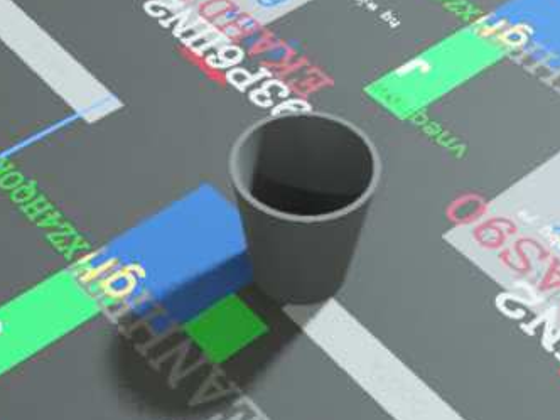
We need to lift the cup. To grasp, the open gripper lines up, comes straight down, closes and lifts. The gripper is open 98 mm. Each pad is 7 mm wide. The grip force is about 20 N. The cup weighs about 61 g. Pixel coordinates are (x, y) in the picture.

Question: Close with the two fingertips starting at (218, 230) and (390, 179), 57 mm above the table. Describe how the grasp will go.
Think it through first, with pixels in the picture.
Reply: Way in: clear.
The fingers overlap it by 28 mm from their tips.
Width at the pads: 76 mm
Once gripped, the pads press on it head-on.
Weight: about 61 g
Center of mass: (302, 220), 5 mm horizontally from the middle of where it's gripped
The pads can hold that.
Answer: It's held firmly, and lifts cleanly.
